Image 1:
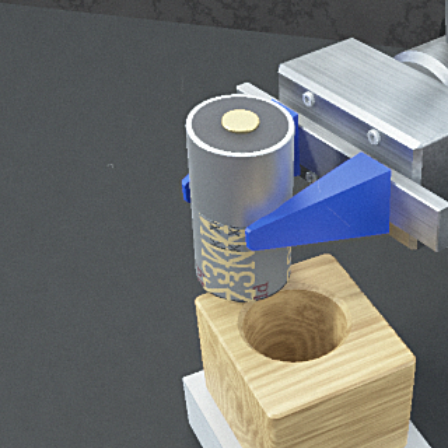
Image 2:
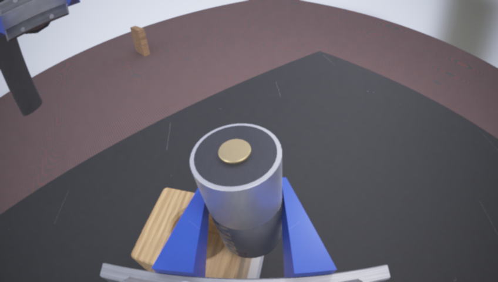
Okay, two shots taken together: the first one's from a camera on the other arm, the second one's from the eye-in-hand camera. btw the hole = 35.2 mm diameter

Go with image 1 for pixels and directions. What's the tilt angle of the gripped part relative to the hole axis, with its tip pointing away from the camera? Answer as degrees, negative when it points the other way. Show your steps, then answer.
If it were straight, the gripped part would be seen about 49° from end-on
It's seen about 47° from end-on
Its back end leans 49 - 47 = 2° towards the camera, so its tip points away from the camera
Final answer: 2
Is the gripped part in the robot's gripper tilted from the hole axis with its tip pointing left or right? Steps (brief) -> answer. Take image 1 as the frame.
Tip at [243, 270]
50 mm back along its center line: [241, 153]
If it were straight, that would be at [234, 150]
The difference has a component of 6.2 px right
At about 3.21 px/mm, that's 6.2 / 3.21 = 1.9 mm
Its back end leans asin(1.9 / 50) = 2° that way, so its tip points left
Final answer: left
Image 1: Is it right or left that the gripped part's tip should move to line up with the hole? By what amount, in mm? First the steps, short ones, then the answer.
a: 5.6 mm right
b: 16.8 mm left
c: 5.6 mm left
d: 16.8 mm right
Tip at [243, 270], hole at [295, 320]
Gap along the axis ≈ 2.0 mm
Pushed straight in, it lands at [243, 274]
Its miss has a component of 48.9 px left
Scale that way ≈ 2.91 px/mm
Offset = 48.9 / 2.91 = 16.8 mm
Final answer: d
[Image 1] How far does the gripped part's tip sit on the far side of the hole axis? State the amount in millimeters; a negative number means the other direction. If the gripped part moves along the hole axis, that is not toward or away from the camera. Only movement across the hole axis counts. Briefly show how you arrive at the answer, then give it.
Image 1: tip at [243, 270], hole at [295, 320]
Image 2: tip at [251, 230], hole at [198, 230]
Let g be the gap along the axis, d the offset away from image 1's camera, and s the offset to the right in image 1
s ≈ -16.8 mm
In image 1 it looks 18.2 mm out along the axis: 0.71 g + 0.7 d + 0.03 s = 18.2
In image 2 it looks -12.3 mm out along the axis: 0.51 g - 0.78 d - 0.36 s = -12.3
Solving: g = 1.9 mm, d = 24.8 mm
Final answer: 24.8
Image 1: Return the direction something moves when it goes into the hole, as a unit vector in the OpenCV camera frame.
[-0.05, 0.70, 0.71]
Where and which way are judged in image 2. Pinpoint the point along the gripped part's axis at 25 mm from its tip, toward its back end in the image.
[246, 206]
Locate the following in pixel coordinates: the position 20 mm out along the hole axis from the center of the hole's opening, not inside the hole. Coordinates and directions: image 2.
[190, 212]
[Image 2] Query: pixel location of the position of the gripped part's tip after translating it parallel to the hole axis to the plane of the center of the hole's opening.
[251, 232]
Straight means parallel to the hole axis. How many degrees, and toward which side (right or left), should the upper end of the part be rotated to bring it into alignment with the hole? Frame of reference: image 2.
3° to the right
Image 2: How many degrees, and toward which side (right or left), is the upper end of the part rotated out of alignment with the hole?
3° to the left
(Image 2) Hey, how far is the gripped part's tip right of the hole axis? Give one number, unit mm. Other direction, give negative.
28.0
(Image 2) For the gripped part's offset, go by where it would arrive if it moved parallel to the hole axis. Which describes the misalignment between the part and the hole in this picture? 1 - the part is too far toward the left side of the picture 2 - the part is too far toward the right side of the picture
2
